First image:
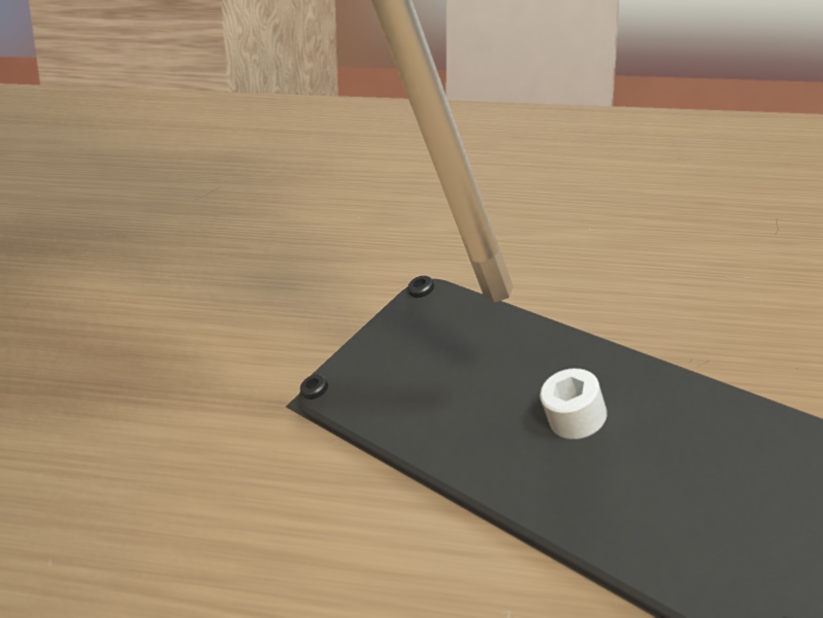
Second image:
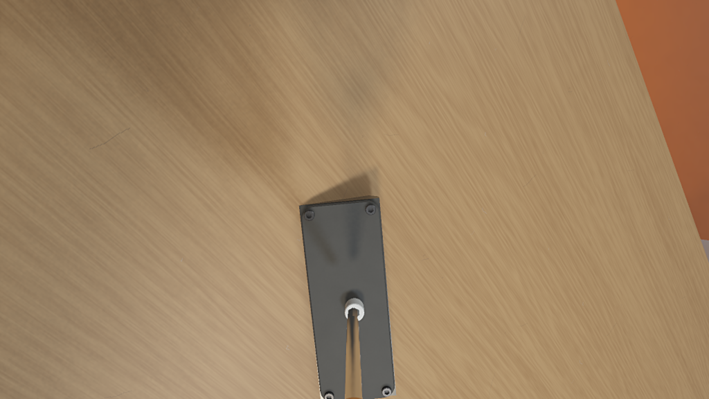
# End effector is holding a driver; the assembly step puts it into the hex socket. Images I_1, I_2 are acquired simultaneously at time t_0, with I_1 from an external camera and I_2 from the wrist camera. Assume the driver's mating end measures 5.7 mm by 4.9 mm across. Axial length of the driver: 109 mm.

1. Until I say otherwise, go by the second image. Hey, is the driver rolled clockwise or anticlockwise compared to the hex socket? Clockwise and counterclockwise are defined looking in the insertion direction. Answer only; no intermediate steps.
clockwise

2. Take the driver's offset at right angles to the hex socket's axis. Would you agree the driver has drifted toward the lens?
Yes

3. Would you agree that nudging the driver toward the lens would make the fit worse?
Yes

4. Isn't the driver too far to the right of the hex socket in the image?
No

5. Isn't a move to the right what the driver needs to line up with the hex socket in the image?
Yes

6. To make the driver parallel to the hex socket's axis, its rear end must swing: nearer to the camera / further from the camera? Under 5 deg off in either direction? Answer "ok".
ok
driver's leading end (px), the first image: (499, 293)
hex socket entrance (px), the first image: (568, 388)
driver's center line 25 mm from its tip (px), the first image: (458, 182)
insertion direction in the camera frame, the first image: [0.32, 0.73, 0.61]
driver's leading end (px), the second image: (352, 312)
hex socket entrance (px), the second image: (354, 312)
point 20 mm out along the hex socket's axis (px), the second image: (354, 330)
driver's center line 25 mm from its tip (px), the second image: (352, 337)
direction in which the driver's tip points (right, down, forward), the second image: [-0.01, -0.10, 0.99]
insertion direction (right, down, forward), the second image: [-0.01, -0.11, 0.99]
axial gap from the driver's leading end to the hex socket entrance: 21 mm
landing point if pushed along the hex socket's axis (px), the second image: (352, 296)
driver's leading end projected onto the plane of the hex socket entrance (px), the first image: (527, 372)
